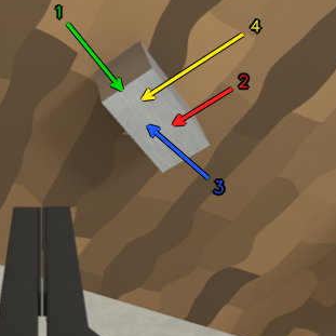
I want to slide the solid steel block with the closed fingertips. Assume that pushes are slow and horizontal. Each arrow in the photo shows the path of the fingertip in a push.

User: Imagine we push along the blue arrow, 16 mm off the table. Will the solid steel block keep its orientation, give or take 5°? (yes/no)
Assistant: no
